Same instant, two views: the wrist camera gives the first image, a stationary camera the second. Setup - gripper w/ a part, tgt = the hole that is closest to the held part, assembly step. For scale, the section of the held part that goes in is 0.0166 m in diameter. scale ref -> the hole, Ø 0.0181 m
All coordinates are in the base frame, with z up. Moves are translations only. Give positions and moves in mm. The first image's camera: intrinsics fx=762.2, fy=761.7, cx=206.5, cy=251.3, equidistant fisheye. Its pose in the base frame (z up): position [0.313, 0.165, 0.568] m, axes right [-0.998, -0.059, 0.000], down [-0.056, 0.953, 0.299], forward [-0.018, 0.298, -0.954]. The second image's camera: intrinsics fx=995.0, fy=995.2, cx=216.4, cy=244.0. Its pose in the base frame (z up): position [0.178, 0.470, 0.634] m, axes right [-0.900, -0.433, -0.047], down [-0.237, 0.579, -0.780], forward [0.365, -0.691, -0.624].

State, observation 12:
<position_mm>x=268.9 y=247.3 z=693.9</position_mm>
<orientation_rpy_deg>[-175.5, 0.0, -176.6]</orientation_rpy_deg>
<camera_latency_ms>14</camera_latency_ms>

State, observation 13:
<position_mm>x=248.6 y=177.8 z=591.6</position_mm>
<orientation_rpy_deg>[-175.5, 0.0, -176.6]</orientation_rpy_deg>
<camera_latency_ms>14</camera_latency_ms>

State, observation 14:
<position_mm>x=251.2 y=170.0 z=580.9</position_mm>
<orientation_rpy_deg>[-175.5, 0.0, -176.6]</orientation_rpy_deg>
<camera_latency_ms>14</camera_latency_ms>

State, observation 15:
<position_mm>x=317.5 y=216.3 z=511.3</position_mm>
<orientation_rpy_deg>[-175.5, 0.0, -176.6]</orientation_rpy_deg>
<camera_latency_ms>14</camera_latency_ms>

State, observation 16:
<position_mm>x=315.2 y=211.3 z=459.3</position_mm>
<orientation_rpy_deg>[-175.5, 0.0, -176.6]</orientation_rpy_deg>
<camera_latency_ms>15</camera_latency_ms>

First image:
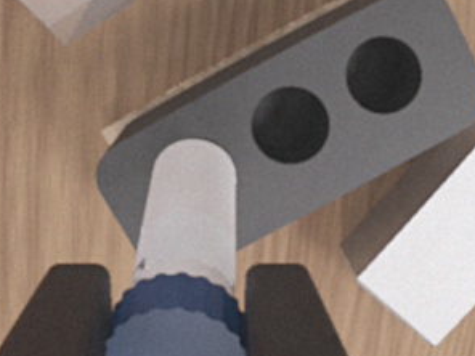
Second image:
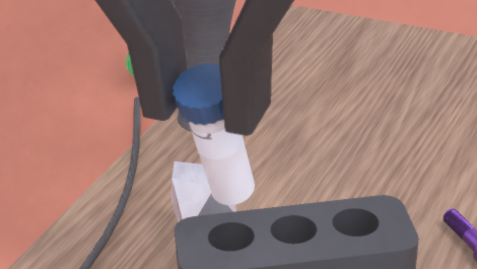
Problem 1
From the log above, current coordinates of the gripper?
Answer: x=315.2 y=211.3 z=459.3
